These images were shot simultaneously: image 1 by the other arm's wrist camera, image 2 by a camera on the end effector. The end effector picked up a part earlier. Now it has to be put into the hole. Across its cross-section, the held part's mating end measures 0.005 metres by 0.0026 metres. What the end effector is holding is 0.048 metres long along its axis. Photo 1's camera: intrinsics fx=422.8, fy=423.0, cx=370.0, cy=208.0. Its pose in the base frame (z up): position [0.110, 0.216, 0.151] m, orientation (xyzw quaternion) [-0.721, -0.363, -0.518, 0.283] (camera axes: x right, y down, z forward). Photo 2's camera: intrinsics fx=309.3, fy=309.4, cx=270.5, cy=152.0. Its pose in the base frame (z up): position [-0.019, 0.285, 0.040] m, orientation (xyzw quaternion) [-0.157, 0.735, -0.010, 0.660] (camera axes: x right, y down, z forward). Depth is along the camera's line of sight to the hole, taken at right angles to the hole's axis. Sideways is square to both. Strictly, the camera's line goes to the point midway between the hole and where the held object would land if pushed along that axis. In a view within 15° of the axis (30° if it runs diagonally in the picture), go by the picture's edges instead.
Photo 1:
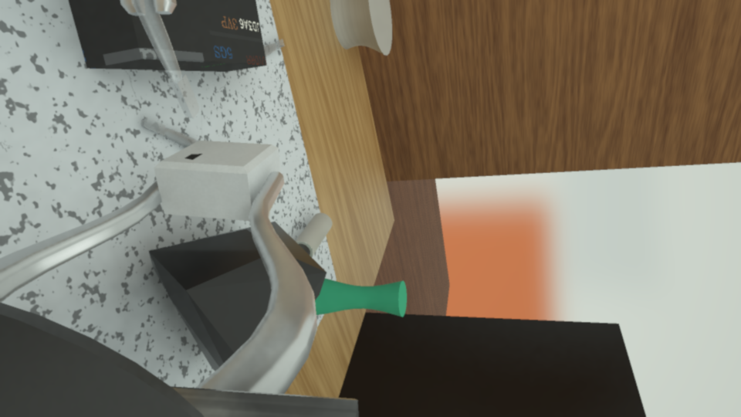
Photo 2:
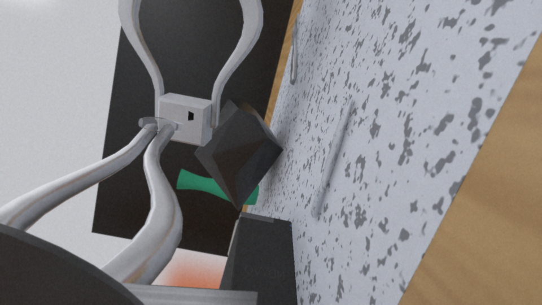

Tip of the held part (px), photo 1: [193, 115]
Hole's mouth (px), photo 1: [192, 156]
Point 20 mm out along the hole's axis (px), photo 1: [179, 85]
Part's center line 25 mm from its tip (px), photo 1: [154, 26]
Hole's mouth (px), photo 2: [190, 116]
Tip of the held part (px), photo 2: [182, 127]
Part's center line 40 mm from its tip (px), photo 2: [149, 123]
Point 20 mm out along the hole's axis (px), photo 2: [175, 126]
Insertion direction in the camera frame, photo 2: [0.13, -0.35, 0.93]
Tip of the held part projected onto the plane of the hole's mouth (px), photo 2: [190, 122]
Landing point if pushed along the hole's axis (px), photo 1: [199, 152]
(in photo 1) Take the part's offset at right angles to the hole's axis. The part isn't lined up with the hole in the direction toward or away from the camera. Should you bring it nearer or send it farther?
Nearer
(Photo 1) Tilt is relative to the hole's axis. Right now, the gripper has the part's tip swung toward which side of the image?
Right
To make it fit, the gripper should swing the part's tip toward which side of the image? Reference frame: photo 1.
Left
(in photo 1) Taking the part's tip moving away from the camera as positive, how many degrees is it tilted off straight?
15°
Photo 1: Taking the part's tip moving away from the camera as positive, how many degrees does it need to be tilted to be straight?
-15°
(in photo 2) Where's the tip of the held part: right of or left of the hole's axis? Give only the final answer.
Left
